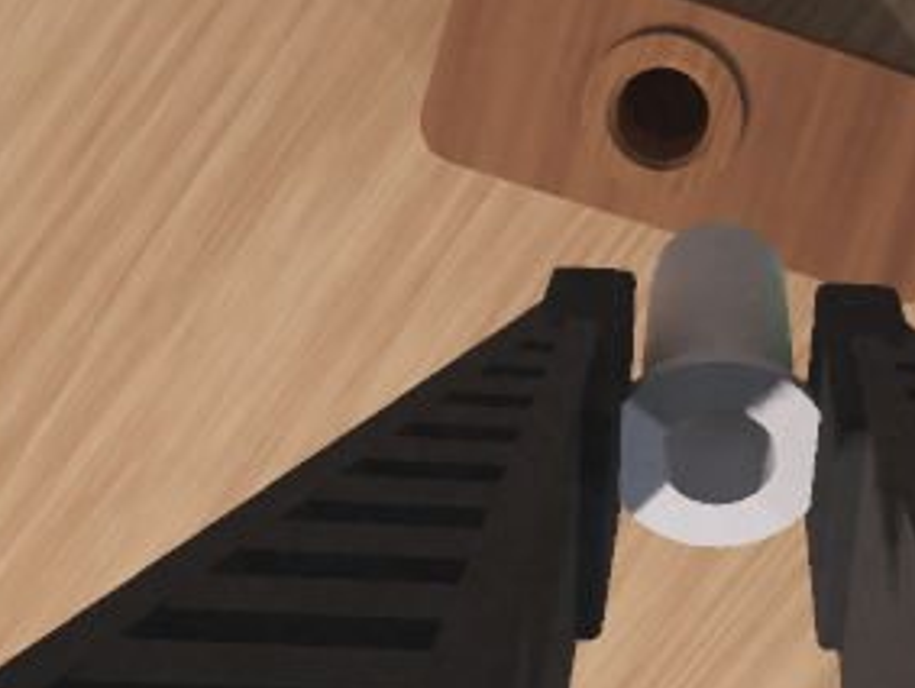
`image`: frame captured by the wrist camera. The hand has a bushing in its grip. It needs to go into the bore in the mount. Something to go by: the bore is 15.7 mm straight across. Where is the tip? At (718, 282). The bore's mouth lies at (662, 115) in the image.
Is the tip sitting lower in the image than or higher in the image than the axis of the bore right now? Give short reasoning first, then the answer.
Tip at (718, 282), bore at (662, 115)
Gap along the axis ≈ 85.2 mm
Pushed straight in, it lands at (719, 157)
Its miss has a component of 42.8 px toward the bottom of the picture
Scale that way ≈ 5.97 px/mm
Offset = 42.8 / 5.97 = 7.2 mm
Answer: Lower
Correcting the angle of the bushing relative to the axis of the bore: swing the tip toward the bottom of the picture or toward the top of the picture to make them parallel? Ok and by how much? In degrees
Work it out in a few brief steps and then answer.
Tip at (718, 282)
30 mm back along its center line: (718, 448)
If it were straight, that would be at (717, 370)
The difference has a component of 81.4 px toward the bottom of the picture
At about 11.04 px/mm, that's 81.4 / 11.04 = 7.4 mm
Its tail end leans asin(7.4 / 30) = 14° that way, so its tip points toward the top of the picture
Answer: Down, 14°
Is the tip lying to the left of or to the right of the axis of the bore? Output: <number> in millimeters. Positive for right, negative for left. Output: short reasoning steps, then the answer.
Tip at (718, 282), bore at (662, 115)
Gap along the axis ≈ 85.2 mm
Pushed straight in, it lands at (719, 157)
Its miss has a component of 56.2 px right
Scale that way ≈ 6.01 px/mm
Offset = 56.2 / 6.01 = 9.4 mm
Answer: 9.4
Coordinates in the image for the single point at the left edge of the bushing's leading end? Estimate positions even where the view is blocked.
(650, 283)
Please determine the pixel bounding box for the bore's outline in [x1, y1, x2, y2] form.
[614, 67, 709, 162]
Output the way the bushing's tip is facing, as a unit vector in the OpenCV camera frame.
[-0.05, -0.48, 0.88]
